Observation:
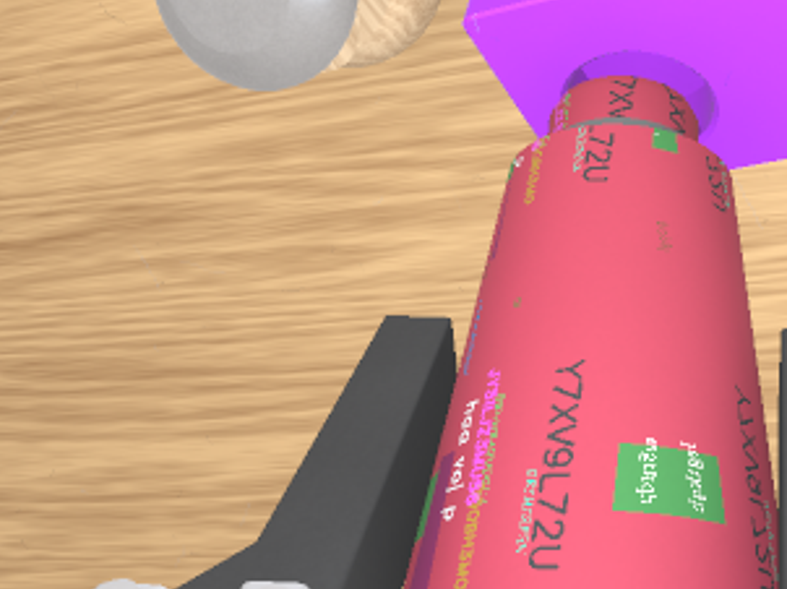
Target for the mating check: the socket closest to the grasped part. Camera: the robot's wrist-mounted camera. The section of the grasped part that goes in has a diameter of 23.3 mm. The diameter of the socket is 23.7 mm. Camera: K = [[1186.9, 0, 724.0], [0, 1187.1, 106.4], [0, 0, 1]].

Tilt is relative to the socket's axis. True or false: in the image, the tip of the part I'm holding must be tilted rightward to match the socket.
True

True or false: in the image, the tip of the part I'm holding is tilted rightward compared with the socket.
False

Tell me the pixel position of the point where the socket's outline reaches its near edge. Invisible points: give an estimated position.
[646, 56]

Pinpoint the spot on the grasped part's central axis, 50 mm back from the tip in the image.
[608, 425]

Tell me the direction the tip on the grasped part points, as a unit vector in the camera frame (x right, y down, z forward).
[0.00, -0.83, 0.55]

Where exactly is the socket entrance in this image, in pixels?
[639, 108]

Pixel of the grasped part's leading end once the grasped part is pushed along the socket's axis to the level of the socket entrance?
[626, 104]

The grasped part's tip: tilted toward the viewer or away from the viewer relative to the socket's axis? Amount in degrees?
Toward, 10°

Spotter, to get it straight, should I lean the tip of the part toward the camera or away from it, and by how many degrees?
Away from the camera, 10°

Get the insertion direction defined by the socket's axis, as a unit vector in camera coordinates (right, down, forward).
[0.04, -0.72, 0.69]

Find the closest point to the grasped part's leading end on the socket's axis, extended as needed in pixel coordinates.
[638, 118]

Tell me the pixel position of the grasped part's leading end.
[625, 113]

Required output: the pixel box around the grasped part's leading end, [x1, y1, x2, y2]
[558, 75, 691, 148]
